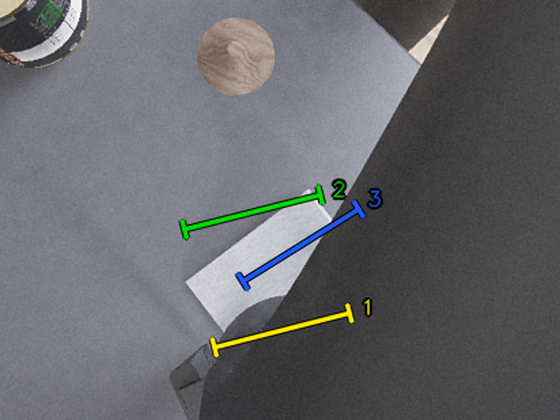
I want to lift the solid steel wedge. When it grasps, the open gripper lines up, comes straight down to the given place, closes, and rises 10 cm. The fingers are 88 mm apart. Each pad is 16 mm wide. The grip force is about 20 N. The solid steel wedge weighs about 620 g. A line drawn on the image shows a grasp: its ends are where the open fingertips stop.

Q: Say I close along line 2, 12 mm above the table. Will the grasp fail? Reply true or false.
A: true
